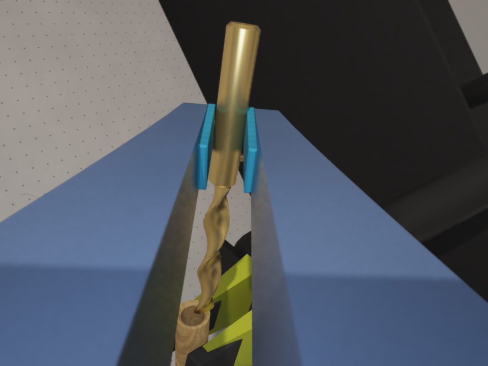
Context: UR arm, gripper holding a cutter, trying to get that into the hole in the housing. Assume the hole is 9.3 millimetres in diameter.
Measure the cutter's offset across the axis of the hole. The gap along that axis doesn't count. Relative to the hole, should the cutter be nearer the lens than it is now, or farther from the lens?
Nearer
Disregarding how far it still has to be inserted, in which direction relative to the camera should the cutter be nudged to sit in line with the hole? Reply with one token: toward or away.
toward
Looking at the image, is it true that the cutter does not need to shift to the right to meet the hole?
Yes
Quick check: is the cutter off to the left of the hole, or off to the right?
It's off to the right.
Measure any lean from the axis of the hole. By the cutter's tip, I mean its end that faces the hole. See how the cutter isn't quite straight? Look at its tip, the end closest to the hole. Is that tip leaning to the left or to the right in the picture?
Left
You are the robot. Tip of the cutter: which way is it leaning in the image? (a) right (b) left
b
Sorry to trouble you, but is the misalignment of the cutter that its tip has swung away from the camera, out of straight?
No
